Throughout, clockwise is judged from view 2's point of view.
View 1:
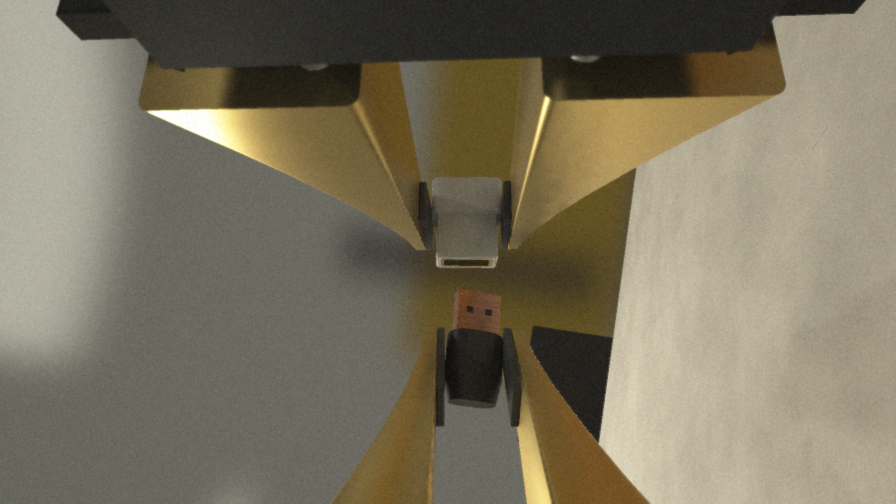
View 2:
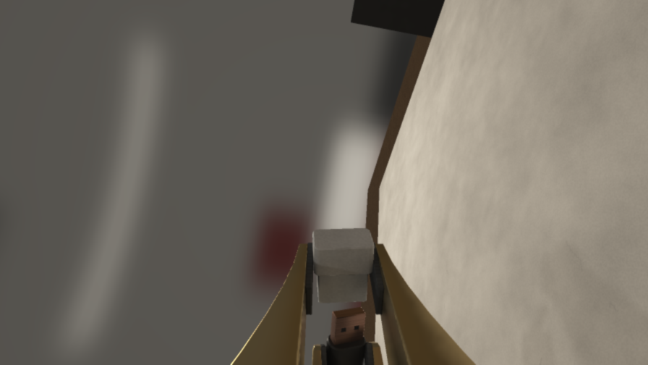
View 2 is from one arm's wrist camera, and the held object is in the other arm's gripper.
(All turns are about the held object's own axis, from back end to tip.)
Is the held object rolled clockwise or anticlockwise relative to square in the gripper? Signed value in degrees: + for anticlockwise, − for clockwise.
+16
